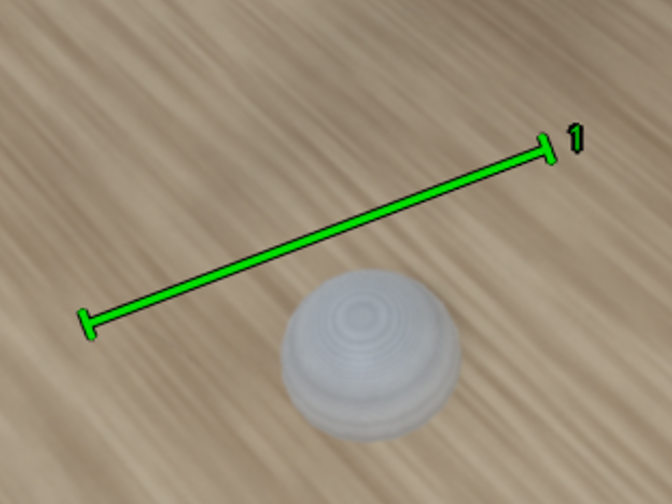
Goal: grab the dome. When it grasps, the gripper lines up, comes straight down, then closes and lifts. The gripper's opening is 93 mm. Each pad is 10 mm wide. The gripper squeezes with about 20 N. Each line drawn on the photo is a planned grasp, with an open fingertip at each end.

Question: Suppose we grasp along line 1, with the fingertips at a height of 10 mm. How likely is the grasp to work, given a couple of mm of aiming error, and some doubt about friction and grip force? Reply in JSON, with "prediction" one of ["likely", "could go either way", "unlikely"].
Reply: {"prediction": "unlikely"}
